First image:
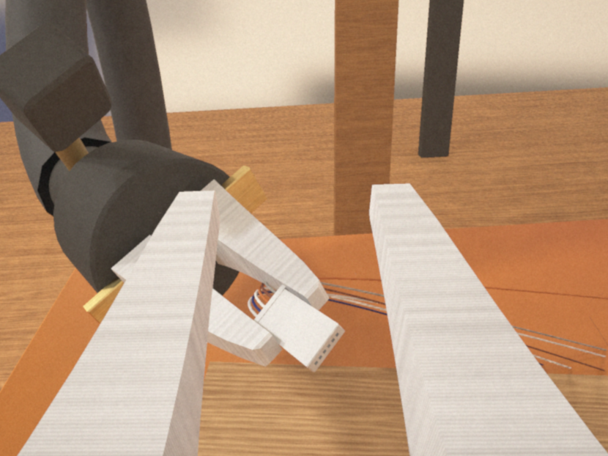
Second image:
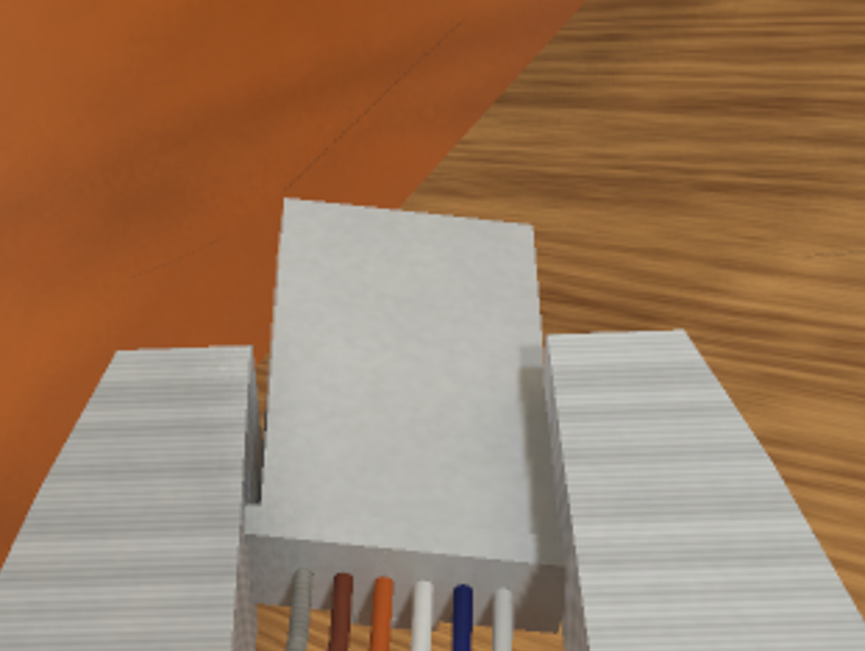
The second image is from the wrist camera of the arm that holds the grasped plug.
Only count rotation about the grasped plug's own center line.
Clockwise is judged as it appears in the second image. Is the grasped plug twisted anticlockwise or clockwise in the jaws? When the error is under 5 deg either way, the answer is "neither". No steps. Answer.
Clockwise
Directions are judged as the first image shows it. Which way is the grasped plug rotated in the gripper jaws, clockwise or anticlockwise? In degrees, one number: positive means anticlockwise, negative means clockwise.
10
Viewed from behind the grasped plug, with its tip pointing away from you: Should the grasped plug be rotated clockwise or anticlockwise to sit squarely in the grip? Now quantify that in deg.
10 deg anticlockwise
